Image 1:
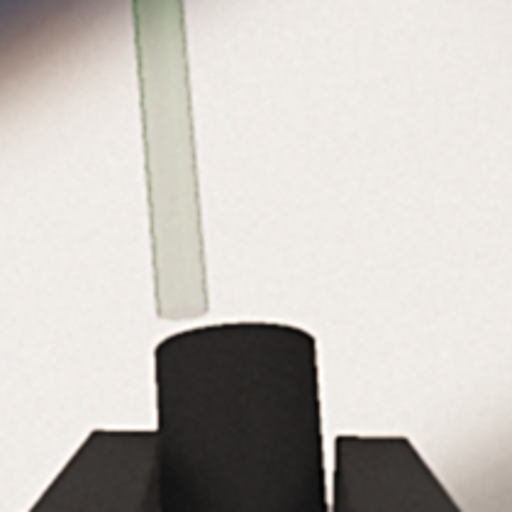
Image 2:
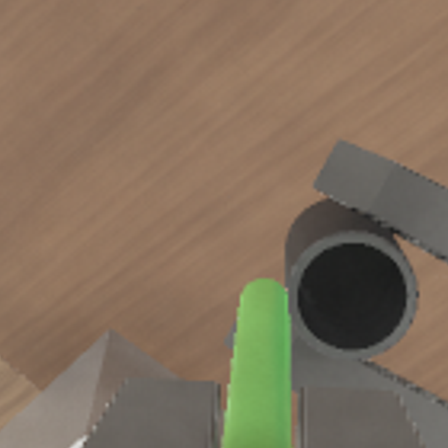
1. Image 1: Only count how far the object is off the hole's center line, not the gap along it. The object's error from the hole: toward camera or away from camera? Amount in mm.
Away from camera, 9.6 mm.
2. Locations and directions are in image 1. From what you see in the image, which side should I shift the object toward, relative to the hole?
The right
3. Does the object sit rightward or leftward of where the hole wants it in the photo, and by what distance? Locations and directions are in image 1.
Leftward, 5.2 mm
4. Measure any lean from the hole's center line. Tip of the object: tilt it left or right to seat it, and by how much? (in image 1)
Left by 2°
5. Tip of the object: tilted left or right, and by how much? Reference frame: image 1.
Right by 2°
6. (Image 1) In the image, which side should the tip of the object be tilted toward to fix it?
Left
